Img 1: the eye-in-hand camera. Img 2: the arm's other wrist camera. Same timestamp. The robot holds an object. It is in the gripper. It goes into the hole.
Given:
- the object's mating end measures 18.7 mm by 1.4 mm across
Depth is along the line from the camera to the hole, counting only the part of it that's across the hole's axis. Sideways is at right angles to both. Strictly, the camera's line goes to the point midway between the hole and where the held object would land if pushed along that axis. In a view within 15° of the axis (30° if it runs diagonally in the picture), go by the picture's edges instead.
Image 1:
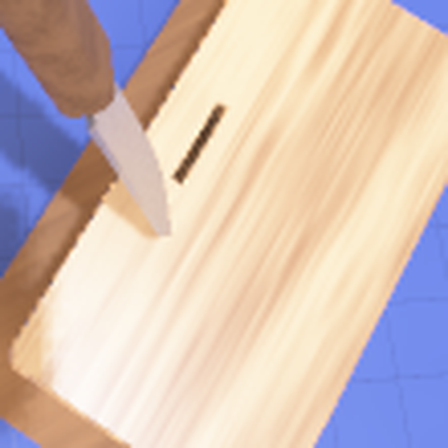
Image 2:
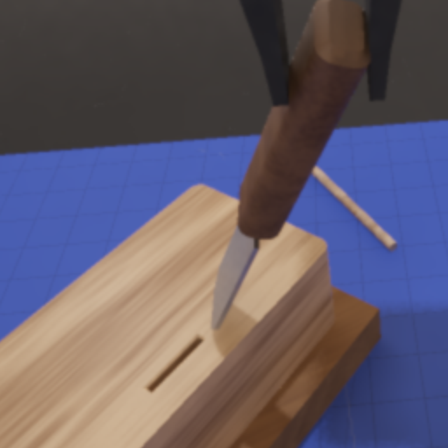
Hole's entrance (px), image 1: [200, 142]
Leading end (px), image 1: [166, 207]
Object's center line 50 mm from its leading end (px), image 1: [96, 94]
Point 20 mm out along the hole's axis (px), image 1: [220, 121]
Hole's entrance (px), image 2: [175, 362]
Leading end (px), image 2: [213, 309]
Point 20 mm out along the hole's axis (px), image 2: [160, 314]
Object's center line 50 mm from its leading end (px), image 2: [252, 224]
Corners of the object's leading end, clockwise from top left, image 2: [213, 289], [216, 289], [213, 329], [210, 329]
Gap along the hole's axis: 4.3 mm
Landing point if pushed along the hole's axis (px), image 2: [215, 318]
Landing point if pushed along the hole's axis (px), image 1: [163, 210]
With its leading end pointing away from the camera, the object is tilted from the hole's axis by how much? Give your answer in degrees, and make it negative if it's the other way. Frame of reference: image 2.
22.8
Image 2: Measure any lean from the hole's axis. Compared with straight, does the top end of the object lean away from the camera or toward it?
toward
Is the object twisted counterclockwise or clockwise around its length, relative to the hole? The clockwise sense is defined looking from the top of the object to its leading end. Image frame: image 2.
Counterclockwise
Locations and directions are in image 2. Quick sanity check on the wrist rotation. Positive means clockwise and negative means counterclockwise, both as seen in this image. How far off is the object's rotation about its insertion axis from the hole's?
-38.9°
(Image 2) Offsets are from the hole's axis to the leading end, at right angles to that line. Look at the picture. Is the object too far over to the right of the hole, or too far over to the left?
right
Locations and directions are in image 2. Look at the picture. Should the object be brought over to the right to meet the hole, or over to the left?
left
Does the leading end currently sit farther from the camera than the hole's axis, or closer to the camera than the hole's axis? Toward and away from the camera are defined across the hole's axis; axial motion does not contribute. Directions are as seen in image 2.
Farther
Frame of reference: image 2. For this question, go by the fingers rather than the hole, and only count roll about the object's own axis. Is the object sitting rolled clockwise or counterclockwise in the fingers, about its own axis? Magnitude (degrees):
Clockwise, 1.3°
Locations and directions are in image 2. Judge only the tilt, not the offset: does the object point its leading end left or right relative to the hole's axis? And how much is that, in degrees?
Left, 14.7°
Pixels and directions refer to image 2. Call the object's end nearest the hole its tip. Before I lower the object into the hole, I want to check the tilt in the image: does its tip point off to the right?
No
